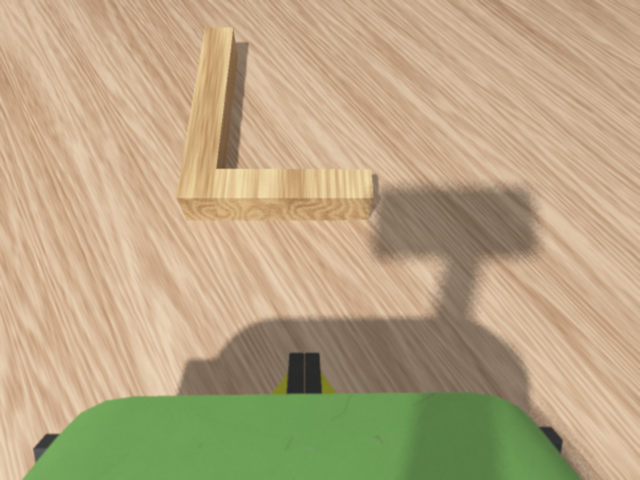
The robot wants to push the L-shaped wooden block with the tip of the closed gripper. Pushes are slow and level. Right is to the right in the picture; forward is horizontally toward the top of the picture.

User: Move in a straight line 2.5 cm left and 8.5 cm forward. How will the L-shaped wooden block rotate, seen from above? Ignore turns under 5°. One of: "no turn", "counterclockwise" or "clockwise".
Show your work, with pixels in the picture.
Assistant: The push goes from [304, 361] to [254, 177].
In the picture, it goes mostly up.
The center of mass is at [241, 143].
The push's line passes through the center of mass.
Pushing up, through the center of mass, slides it with almost no turn.
Answer: no turn
